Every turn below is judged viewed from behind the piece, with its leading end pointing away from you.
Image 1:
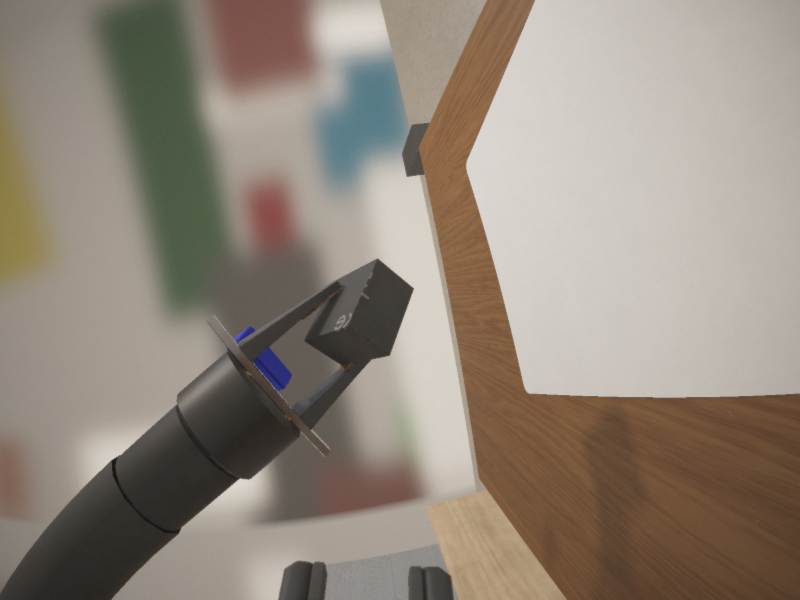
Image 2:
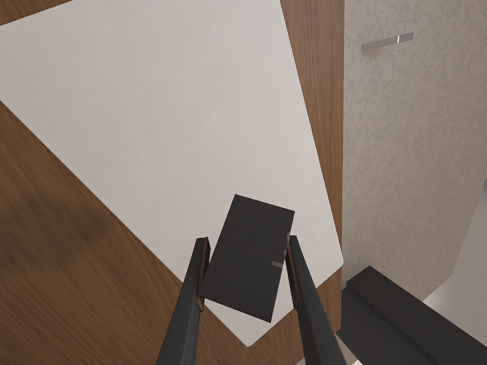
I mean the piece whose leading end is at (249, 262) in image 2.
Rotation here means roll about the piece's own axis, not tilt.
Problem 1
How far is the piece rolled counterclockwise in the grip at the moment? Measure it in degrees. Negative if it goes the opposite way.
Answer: -19
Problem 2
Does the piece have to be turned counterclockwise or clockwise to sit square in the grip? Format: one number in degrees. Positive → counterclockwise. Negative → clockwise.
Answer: 19
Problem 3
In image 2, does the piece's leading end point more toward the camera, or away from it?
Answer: Away
